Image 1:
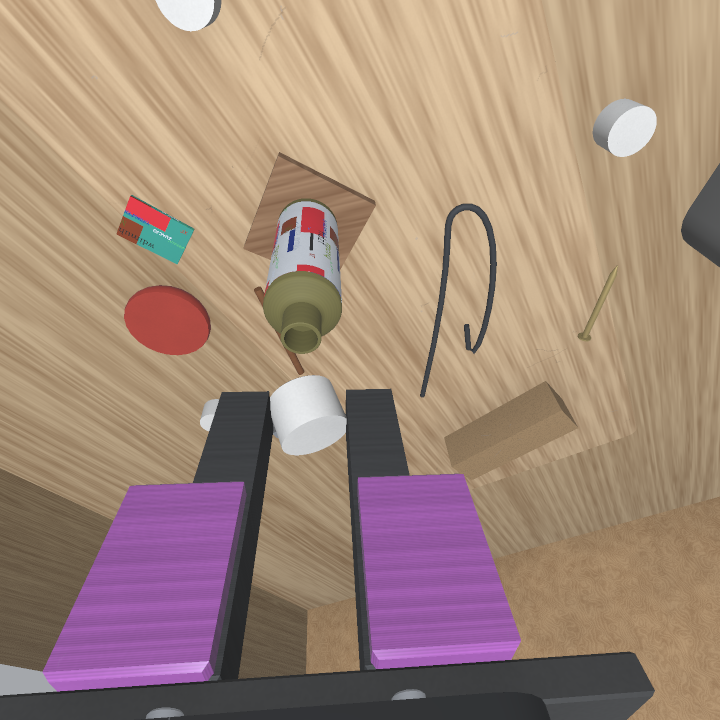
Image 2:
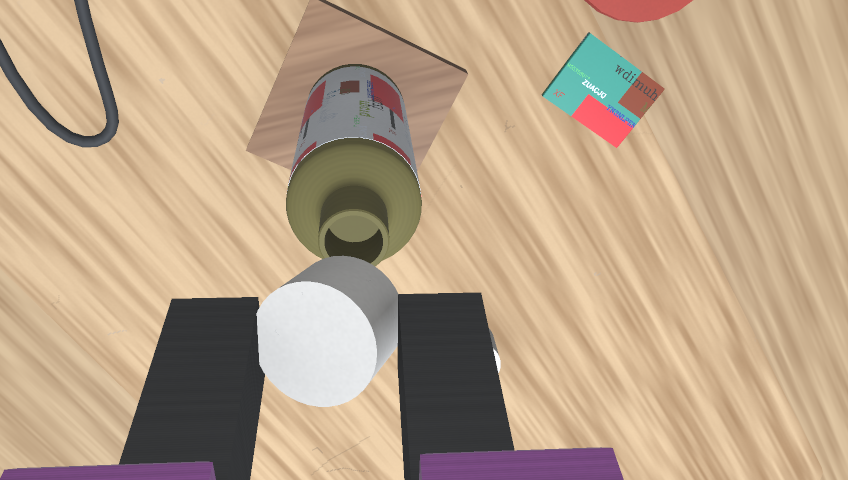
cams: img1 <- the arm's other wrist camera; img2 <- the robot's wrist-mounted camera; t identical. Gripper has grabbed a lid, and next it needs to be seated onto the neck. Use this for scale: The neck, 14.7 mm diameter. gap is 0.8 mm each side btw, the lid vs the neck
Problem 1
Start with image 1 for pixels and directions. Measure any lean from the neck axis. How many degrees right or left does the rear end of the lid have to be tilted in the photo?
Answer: 21° left.
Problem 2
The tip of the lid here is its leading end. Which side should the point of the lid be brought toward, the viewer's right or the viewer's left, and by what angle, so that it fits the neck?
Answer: The viewer's right, 21°
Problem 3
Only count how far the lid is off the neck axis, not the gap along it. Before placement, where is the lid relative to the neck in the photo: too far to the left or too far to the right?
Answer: It's too far to the right.
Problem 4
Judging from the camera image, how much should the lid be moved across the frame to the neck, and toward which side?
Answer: 0.9 mm toward the left
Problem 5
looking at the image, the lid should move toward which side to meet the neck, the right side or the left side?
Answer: the left side
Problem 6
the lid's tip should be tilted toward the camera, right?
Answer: no
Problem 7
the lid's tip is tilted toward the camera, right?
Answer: yes
